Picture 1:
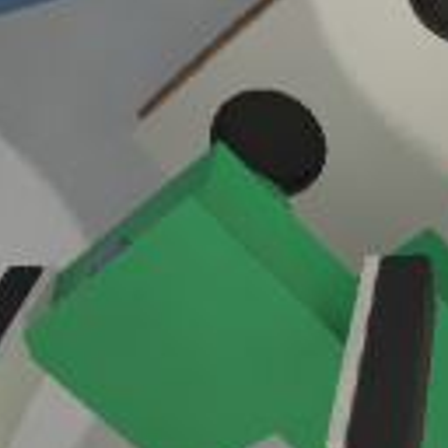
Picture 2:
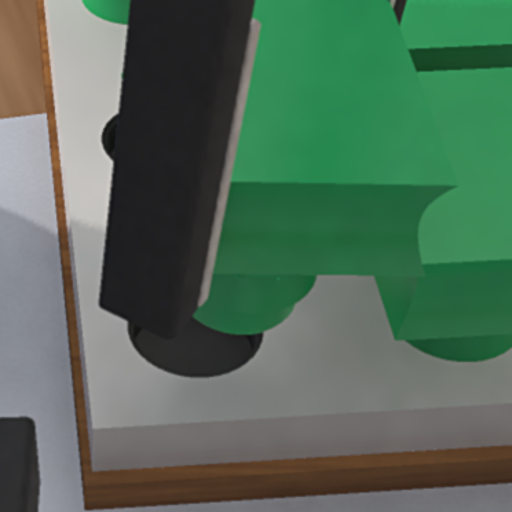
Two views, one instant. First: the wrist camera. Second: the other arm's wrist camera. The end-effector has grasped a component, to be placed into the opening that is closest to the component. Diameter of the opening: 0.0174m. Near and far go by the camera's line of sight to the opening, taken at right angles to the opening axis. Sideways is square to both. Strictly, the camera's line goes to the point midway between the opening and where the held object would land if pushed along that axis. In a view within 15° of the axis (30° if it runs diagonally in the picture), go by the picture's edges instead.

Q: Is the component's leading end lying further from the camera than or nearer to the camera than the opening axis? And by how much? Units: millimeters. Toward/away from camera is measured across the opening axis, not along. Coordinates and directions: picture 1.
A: 6 mm further
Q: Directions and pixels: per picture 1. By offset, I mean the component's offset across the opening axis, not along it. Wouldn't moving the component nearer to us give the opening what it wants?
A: Yes
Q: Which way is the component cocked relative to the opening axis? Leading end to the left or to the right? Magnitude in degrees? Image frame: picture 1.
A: 4° left
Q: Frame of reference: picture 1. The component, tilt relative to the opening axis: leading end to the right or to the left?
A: Left
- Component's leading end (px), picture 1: (243, 213)
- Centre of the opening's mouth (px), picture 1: (267, 145)
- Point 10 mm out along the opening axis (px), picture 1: (250, 173)
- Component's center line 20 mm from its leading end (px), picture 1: (211, 292)
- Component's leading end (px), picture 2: (235, 292)
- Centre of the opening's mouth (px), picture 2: (195, 326)
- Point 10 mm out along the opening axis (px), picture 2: (200, 275)
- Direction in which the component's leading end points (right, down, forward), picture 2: [-0.06, 0.66, 0.75]
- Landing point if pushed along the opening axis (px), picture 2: (227, 350)
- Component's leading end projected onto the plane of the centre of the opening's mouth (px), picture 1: (262, 179)
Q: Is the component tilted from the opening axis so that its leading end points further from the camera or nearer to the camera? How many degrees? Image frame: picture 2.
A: 1° nearer
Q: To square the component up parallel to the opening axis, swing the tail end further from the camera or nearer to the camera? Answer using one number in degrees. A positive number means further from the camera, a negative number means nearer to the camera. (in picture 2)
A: -1
